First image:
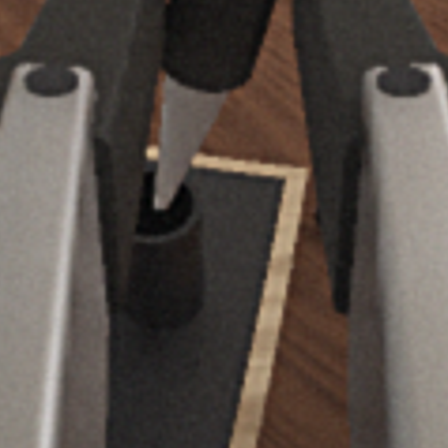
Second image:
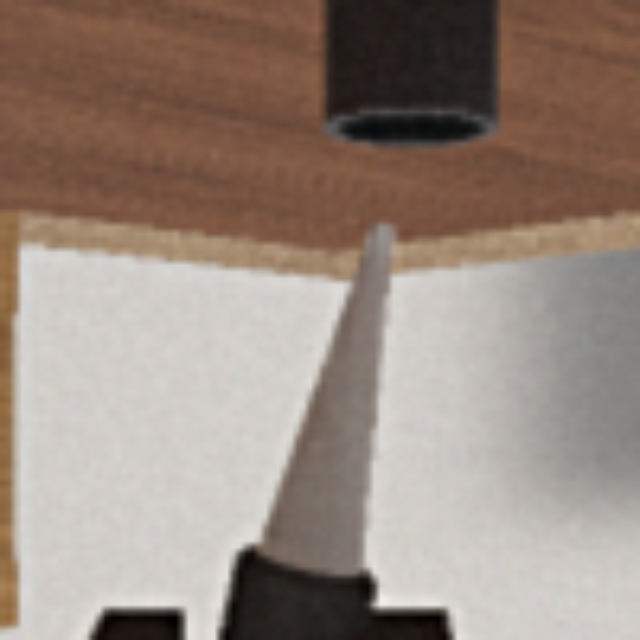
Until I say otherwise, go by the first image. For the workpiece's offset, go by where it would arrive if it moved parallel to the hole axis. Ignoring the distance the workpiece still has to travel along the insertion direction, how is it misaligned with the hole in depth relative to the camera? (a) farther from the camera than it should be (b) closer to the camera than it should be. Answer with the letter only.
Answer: b
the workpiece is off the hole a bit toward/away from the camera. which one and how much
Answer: toward, 8.3 mm
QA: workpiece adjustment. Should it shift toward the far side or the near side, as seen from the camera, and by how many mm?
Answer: Far side, 8.3 mm
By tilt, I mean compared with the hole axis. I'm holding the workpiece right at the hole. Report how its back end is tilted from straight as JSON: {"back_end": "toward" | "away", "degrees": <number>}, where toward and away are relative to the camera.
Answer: {"back_end": "away", "degrees": 5.2}
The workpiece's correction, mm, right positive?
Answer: -1.6 mm
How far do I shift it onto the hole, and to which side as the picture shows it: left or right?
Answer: 1.6 mm to the left
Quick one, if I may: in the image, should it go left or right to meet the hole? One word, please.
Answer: left
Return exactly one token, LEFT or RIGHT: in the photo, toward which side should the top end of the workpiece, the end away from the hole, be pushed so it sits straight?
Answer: LEFT
